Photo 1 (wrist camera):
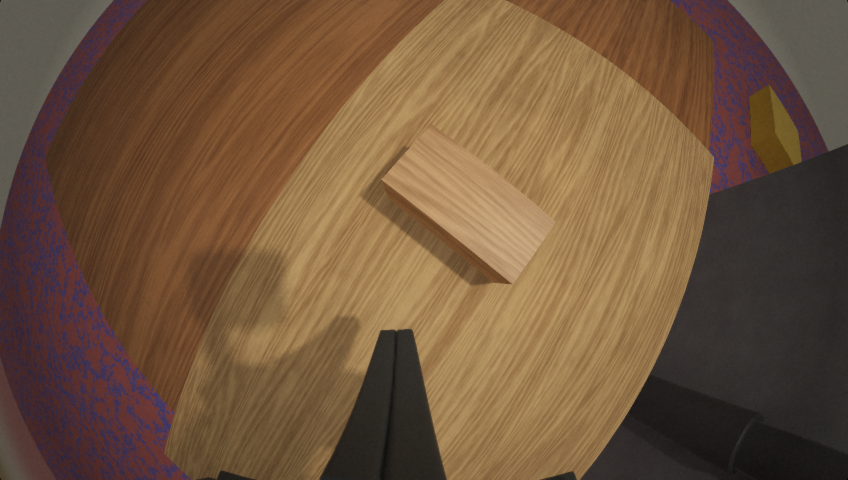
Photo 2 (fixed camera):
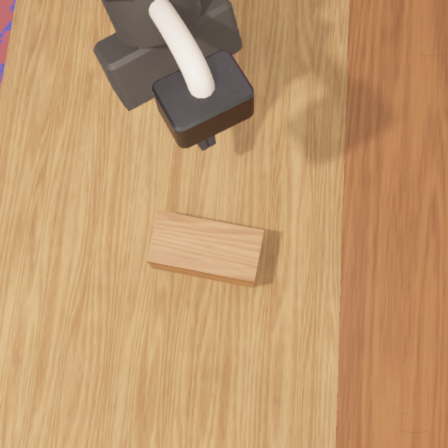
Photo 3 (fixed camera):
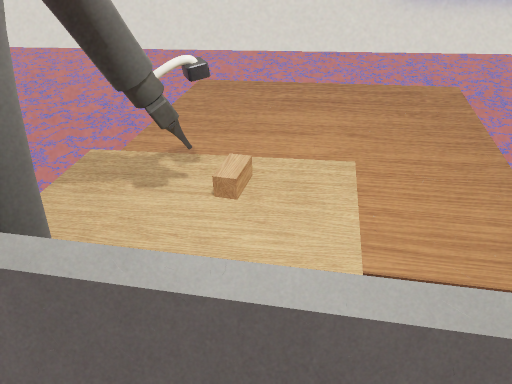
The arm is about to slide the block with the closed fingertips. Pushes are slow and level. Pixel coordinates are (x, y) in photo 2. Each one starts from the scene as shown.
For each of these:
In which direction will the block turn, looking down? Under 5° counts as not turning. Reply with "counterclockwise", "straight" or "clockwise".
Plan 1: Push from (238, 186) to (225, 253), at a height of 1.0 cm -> clockwise
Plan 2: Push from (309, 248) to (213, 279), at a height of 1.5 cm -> clockwise
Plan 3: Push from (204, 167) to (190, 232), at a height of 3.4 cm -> counterclockwise
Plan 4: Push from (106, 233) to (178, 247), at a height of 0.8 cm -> straight
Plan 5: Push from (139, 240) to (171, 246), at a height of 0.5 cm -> straight
